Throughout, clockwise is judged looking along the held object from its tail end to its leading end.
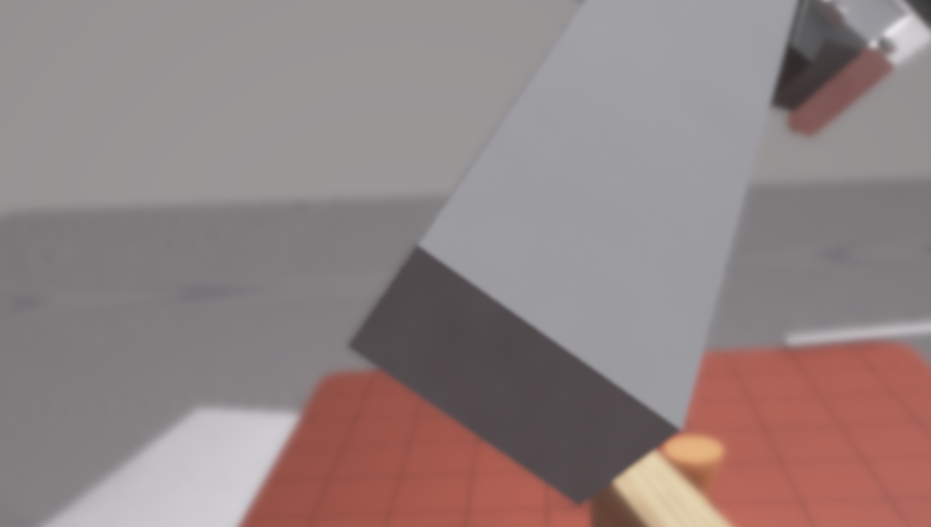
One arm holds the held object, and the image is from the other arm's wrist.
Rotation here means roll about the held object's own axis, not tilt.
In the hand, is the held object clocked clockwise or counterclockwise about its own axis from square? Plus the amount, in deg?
clockwise, 4°

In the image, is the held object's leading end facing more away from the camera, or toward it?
toward

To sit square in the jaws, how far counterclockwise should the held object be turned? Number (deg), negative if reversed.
4
